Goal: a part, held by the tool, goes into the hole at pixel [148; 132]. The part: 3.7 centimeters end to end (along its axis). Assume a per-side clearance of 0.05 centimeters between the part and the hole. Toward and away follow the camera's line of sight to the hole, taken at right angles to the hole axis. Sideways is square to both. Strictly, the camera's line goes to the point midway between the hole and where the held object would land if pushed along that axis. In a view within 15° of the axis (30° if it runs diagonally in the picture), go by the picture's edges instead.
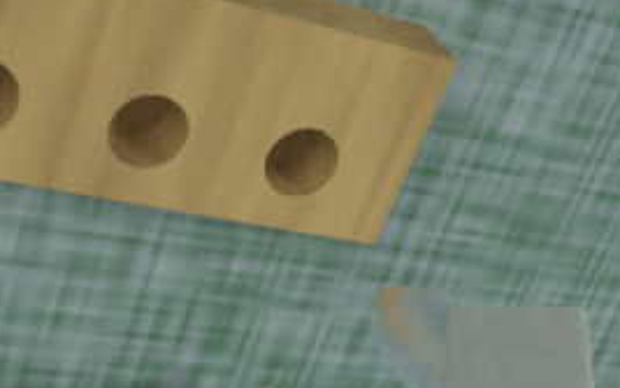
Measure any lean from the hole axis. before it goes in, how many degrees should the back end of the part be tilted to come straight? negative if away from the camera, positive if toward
+4°

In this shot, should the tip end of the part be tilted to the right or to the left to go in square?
It should be tilted to the right.

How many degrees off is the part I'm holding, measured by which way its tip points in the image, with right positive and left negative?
-9°

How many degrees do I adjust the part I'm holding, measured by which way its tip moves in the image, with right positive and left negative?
9°

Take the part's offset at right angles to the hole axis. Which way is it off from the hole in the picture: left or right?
Right
